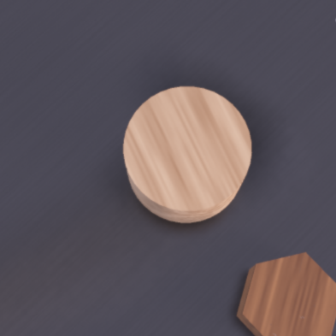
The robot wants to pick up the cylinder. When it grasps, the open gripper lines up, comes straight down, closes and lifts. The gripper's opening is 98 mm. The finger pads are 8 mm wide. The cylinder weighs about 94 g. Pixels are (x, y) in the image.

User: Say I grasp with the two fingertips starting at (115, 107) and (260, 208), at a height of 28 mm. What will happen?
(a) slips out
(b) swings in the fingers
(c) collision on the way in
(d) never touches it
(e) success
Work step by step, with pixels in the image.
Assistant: Way in: clear.
The fingers overlap it by 15 mm from their tips.
Width at the pads: 67 mm
Once gripped, the pads press on it head-on.
Weight: about 94 g
Center of mass: (186, 156), 2 mm horizontally from the middle of where it's gripped
The pads can hold that.
Answer: e
